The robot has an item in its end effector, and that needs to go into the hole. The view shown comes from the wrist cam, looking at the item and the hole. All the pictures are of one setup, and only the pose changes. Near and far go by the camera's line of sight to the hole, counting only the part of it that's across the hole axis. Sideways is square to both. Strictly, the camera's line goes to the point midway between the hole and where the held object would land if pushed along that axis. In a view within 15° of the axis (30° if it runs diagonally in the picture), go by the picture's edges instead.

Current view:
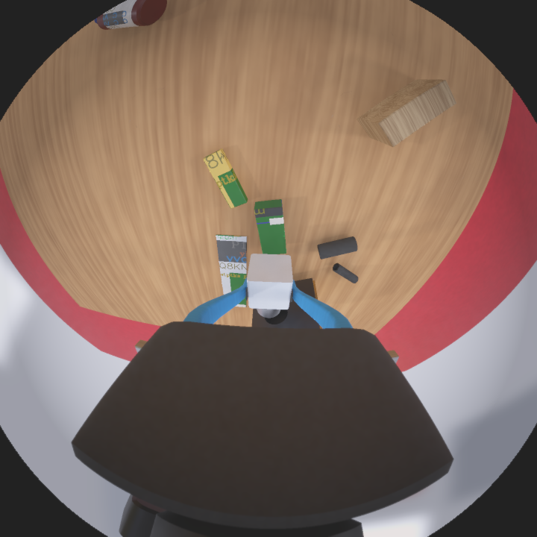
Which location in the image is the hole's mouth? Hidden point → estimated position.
(275, 313)

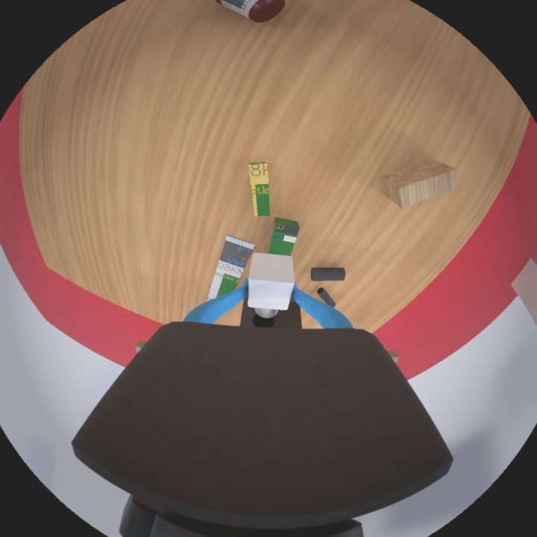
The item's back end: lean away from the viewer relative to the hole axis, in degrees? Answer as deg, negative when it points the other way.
1
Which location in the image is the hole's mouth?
(263, 320)

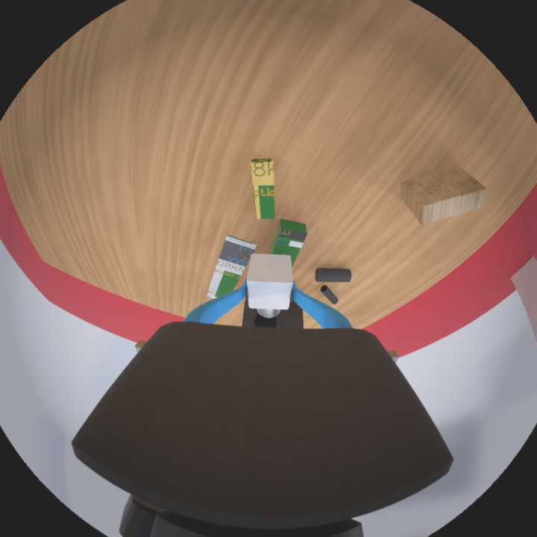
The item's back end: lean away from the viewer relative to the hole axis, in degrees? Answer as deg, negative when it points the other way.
10
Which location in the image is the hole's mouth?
(265, 321)

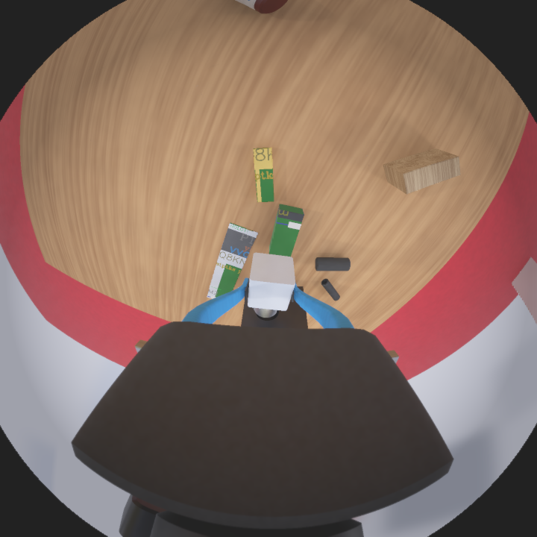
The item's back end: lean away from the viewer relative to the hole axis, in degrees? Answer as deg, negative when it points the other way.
-1
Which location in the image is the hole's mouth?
(267, 311)

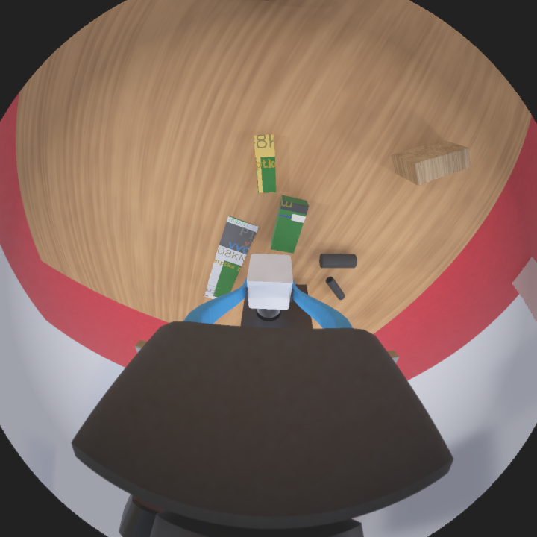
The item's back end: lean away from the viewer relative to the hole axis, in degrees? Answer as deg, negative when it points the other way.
0
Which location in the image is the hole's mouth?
(268, 311)

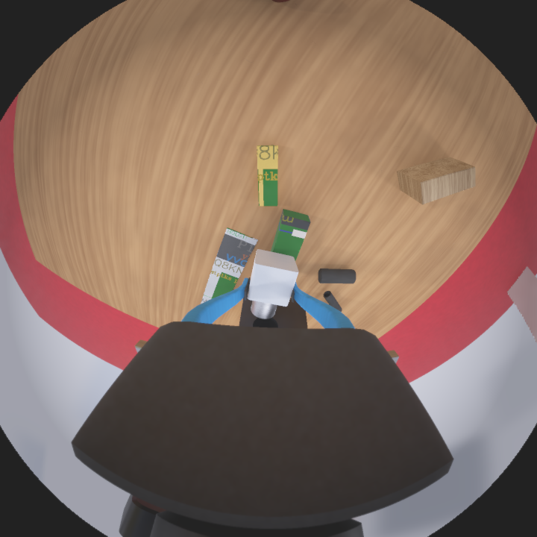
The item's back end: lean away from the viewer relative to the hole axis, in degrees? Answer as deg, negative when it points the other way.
15
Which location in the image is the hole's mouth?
(265, 326)

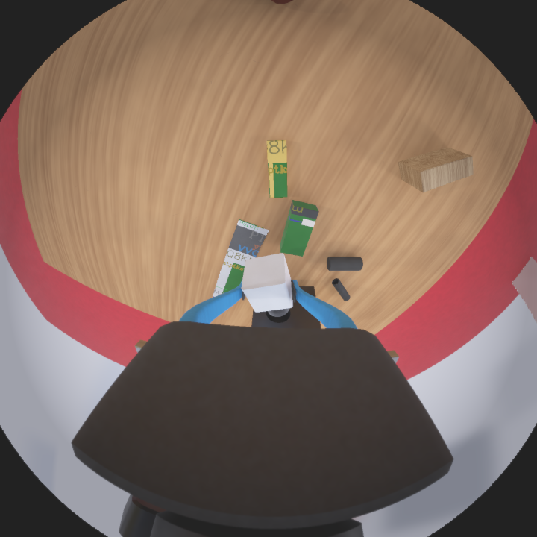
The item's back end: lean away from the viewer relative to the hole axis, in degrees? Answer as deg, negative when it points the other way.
-6
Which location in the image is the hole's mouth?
(278, 312)

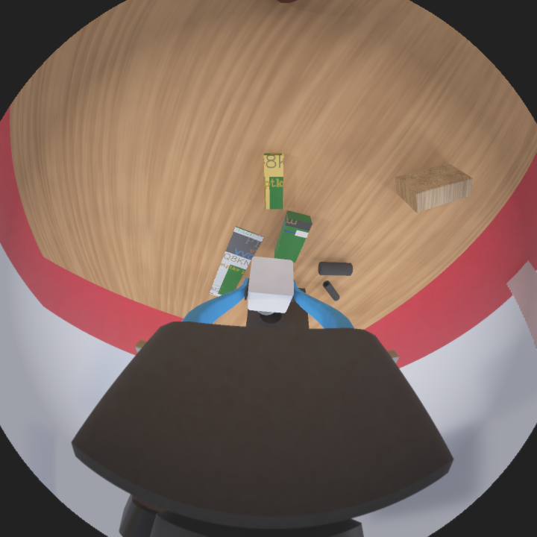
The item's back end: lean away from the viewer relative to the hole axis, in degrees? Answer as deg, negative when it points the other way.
-7
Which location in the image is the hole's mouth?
(270, 313)
